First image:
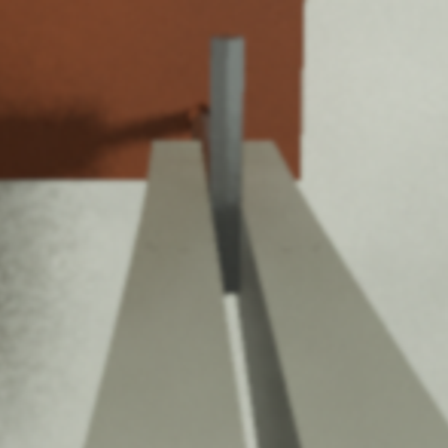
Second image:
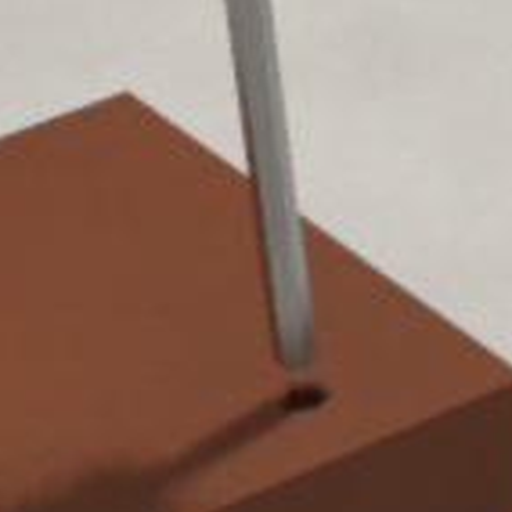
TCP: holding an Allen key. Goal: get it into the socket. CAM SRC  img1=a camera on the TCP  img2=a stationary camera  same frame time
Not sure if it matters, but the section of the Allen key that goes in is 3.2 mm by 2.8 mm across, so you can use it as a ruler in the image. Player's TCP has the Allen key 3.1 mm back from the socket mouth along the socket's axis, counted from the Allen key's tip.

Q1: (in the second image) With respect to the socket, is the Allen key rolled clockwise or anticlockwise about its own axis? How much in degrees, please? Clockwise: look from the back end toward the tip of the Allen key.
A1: Hard to tell from this view: somewhere between 12 degrees clockwise and 19 degrees anticlockwise. A closer look or another angle would help.
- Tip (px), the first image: [201, 123]
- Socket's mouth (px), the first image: [201, 118]
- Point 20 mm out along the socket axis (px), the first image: [206, 155]
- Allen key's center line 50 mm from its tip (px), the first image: [219, 237]
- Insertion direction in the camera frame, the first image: [-0.01, -0.18, 0.98]
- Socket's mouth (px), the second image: [301, 396]
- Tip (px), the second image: [295, 360]
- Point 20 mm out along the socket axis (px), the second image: [270, 155]
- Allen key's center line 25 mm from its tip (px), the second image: [254, 52]
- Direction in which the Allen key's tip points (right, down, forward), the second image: [0.08, 0.89, 0.45]
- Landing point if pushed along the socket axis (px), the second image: [300, 396]
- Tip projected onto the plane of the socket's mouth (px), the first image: [200, 118]
